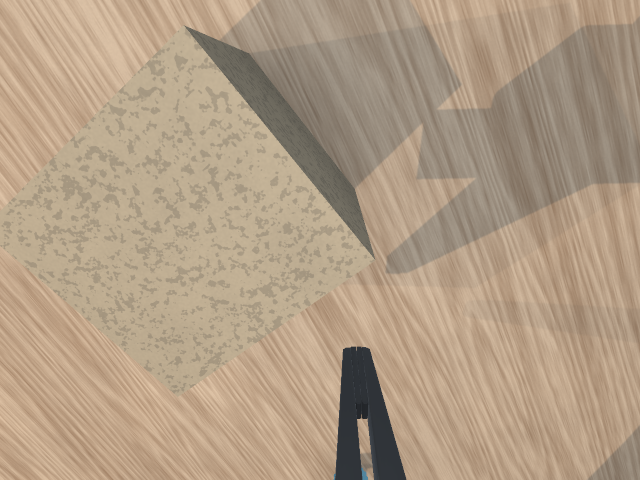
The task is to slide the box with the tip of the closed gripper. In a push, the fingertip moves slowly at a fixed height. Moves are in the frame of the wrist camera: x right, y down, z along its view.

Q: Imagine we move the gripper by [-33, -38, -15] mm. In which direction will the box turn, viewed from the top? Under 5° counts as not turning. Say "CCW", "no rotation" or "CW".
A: no rotation

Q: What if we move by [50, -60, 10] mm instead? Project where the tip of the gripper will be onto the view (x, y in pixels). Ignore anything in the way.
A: [476, 199]

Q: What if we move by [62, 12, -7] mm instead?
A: [528, 391]

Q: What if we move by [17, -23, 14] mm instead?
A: [394, 289]

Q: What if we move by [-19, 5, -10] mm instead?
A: [306, 376]

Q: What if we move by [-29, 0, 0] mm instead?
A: [281, 353]

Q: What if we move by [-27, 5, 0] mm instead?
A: [285, 365]
